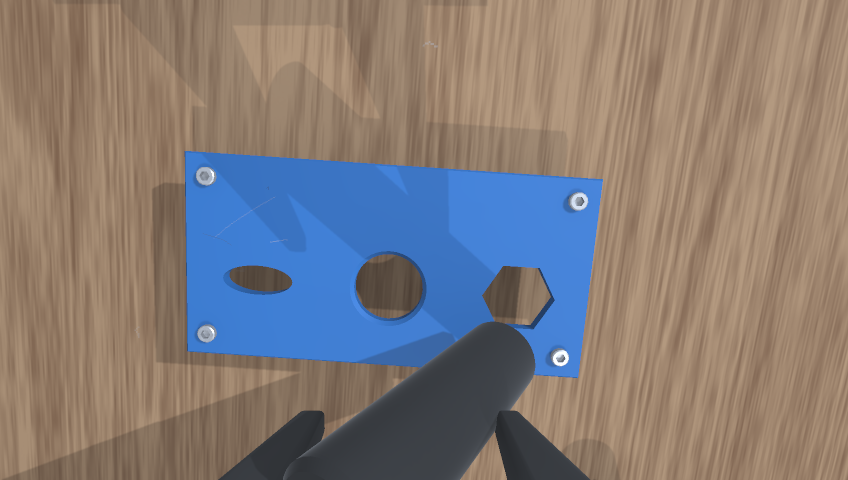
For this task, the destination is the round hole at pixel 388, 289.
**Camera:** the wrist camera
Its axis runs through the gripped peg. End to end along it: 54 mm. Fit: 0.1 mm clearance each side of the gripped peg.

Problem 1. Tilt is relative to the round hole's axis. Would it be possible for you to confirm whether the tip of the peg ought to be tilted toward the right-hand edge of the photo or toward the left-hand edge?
It ought to be tilted toward the left-hand edge.
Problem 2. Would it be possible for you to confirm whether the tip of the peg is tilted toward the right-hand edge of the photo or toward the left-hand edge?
It is tilted toward the right-hand edge.
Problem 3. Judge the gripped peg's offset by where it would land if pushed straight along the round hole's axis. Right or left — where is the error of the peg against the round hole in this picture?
Right
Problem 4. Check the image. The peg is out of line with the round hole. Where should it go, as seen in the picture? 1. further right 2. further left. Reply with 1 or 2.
2
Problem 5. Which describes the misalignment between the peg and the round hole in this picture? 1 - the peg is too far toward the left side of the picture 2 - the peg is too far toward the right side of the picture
2
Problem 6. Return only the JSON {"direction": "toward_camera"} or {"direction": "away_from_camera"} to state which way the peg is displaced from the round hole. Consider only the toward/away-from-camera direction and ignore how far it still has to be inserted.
{"direction": "away_from_camera"}
